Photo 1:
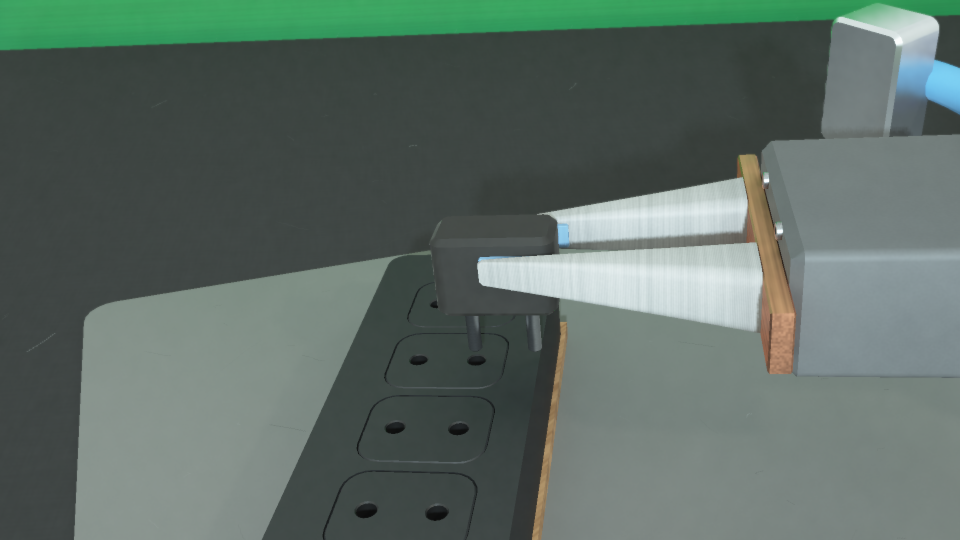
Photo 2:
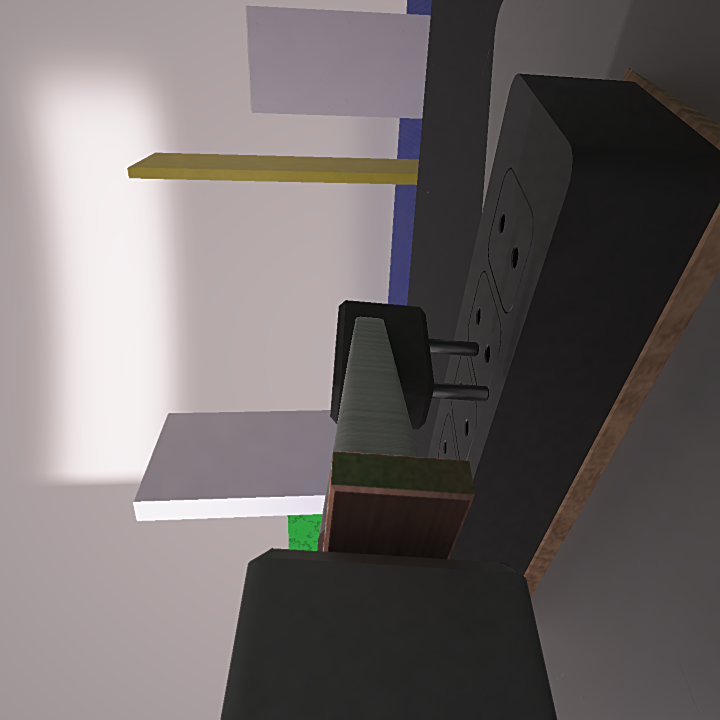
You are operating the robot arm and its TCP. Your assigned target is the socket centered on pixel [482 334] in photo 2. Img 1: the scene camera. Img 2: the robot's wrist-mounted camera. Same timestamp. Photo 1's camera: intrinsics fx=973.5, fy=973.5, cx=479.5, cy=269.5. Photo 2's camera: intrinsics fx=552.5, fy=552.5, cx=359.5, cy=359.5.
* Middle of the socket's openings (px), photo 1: [447, 359]
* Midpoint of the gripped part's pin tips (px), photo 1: [505, 348]
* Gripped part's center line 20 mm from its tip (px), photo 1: [499, 293]
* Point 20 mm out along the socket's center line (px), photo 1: [440, 306]
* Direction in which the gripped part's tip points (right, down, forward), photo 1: [0.09, 0.88, 0.46]
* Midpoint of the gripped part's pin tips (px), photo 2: [482, 370]
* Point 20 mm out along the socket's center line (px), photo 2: [419, 331]
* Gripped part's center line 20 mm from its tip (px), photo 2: [414, 365]
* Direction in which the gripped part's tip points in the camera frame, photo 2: [1.00, 0.08, 0.05]
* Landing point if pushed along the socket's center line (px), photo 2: [493, 371]
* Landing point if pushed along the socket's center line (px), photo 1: [506, 357]
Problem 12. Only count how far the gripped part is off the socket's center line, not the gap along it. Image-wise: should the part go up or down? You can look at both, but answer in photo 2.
Up
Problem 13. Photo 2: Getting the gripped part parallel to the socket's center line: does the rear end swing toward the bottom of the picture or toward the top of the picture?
Down
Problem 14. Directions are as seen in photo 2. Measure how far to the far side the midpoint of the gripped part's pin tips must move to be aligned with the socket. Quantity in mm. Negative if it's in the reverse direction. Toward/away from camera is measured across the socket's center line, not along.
+15.3
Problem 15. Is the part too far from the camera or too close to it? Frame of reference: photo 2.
Too close to the camera, by 15.3 mm.
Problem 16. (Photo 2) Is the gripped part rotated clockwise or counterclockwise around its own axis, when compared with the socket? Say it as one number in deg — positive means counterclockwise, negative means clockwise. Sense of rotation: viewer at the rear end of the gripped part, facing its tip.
0
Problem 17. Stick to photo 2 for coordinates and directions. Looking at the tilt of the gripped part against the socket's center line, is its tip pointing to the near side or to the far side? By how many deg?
1° to the far side
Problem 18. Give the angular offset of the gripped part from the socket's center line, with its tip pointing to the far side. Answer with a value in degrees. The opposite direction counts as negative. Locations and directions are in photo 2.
+1
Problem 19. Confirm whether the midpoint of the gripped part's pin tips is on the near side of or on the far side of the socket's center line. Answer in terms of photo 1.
Near side
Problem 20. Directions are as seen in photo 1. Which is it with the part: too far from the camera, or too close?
Too close to the camera, 2.8 mm.
